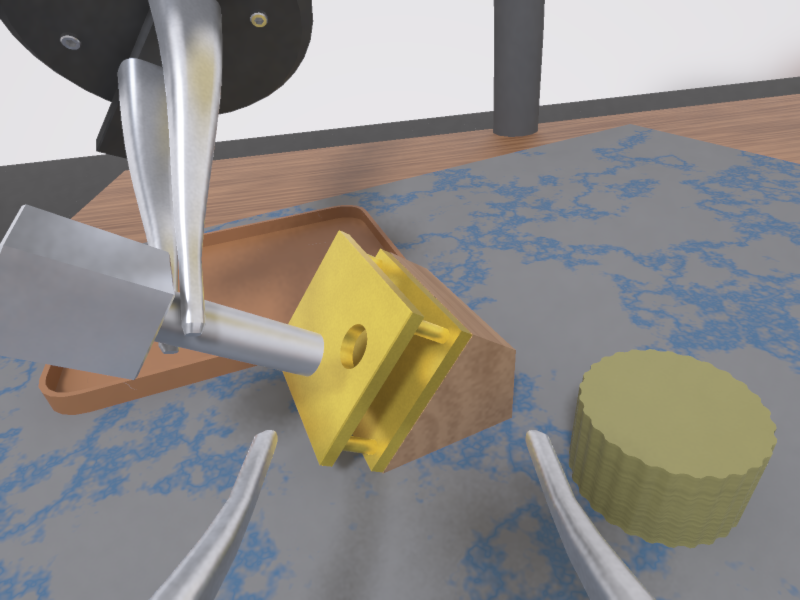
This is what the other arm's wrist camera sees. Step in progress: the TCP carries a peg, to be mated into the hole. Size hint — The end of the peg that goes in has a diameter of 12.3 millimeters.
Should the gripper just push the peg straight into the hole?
Not yet. Move the peg 0.6 cm toward the top of the picture and 1.1 cm away from the viewer. Then guide it straight in.
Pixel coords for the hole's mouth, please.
(353, 346)
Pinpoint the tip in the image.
(311, 354)
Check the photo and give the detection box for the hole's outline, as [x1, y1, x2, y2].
[340, 324, 367, 369]
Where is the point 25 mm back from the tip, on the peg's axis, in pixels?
(224, 331)
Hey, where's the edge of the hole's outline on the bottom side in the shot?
(346, 368)
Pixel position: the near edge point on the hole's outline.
(365, 349)
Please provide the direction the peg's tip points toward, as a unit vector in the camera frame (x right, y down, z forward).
[0.76, 0.29, 0.58]
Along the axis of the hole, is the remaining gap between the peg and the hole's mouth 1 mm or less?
no
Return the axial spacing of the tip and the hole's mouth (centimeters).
1.9
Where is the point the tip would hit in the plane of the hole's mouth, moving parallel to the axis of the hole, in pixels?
(367, 369)
